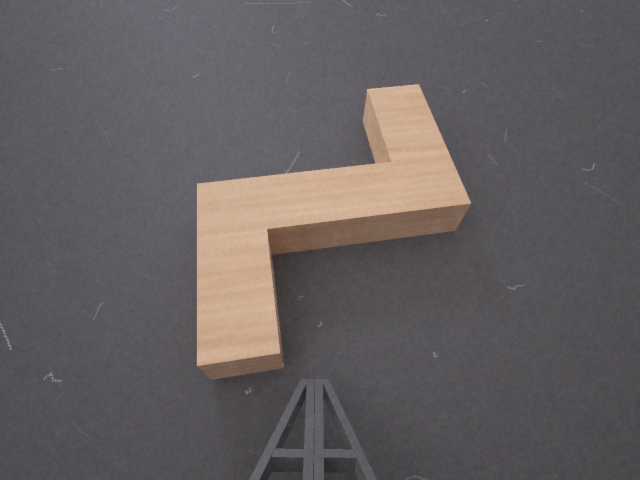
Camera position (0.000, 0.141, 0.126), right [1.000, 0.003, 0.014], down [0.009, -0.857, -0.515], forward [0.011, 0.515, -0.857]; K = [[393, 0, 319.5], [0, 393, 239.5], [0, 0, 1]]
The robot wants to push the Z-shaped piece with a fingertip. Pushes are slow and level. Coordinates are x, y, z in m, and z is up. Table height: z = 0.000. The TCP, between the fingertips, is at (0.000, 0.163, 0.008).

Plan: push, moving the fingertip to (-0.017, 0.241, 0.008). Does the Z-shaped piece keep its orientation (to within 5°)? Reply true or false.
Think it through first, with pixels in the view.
The push goes from (314, 385) to (273, 176).
In the view, it goes mostly up.
The center of mass is at (331, 208).
The push's line passes left of the center of mass.
Pushing up, left of the center of mass, turns it clockwise.
Answer: false

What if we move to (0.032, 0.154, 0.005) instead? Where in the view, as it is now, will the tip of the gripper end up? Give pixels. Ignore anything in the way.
(428, 422)

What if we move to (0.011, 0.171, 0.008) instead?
(352, 357)

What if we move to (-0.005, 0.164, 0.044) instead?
(293, 348)

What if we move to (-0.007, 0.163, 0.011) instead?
(289, 382)

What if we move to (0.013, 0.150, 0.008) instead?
(361, 437)
